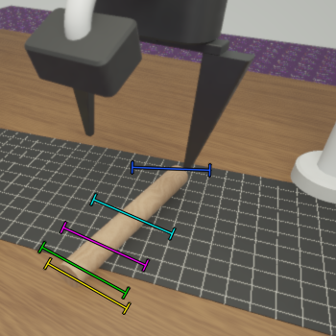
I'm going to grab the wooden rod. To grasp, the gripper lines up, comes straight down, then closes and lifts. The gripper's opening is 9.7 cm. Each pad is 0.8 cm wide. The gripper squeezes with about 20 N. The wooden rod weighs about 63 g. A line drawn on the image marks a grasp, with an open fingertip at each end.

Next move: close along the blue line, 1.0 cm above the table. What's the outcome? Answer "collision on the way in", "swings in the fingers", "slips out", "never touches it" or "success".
never touches it
